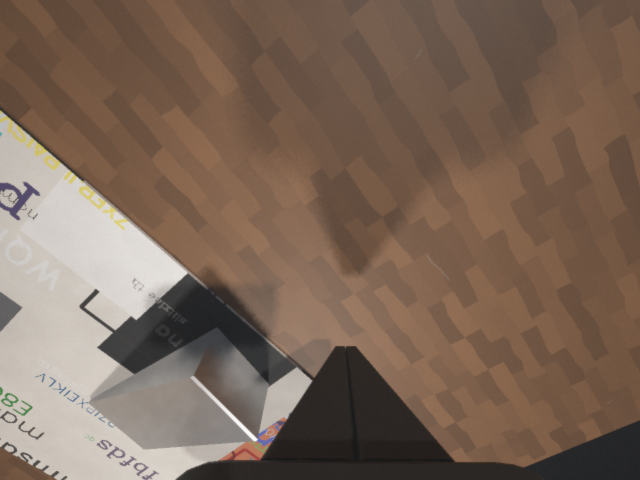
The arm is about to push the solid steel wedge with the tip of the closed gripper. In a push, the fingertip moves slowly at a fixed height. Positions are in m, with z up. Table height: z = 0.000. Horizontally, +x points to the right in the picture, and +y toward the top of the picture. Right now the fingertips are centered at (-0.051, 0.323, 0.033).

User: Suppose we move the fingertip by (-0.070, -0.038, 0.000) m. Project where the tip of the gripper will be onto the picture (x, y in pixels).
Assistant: (214, 411)

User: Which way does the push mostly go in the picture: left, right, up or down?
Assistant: left

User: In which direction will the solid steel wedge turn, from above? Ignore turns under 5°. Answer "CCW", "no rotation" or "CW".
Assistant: no rotation
